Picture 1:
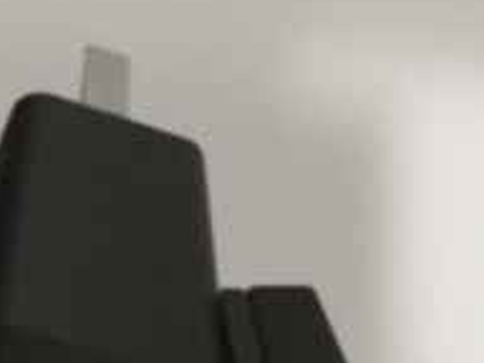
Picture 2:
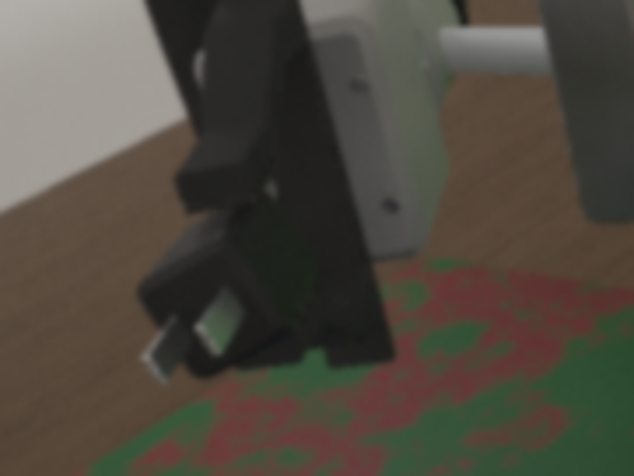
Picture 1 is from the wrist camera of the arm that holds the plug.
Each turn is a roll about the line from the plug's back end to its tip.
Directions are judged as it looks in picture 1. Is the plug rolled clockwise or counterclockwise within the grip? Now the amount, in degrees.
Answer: clockwise, 19 degrees
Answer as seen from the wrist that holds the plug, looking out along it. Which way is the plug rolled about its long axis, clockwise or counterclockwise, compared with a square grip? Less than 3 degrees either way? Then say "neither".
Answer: clockwise
